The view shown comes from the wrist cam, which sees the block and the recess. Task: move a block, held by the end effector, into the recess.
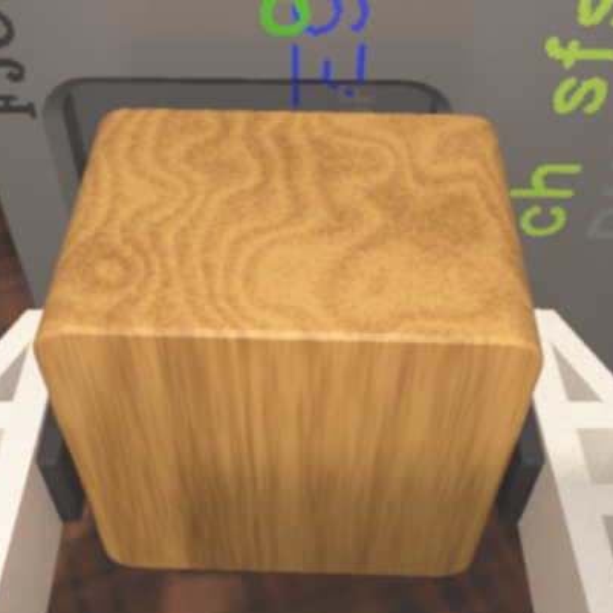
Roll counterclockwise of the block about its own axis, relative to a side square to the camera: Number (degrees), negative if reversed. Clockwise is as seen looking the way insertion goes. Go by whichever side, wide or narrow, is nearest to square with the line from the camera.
1
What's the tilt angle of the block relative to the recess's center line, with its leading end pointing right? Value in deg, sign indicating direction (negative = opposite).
1
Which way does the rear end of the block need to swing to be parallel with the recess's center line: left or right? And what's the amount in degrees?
Right, 1°
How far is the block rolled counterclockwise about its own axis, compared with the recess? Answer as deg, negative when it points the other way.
0
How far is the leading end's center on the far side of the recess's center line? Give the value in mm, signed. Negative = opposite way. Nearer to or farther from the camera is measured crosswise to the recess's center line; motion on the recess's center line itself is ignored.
-4
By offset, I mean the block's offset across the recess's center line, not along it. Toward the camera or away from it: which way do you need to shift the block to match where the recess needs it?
Away
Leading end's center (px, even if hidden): (296, 260)
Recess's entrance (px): (253, 241)
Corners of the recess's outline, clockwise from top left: (51, 91), (443, 95), (402, 353), (114, 349)
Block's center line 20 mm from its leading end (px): (291, 379)
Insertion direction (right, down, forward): [0.02, -0.77, 0.64]
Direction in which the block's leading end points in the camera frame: [0.03, -0.77, 0.64]
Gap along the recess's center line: 8 mm
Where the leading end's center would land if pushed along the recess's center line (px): (296, 221)
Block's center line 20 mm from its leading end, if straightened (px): (293, 378)
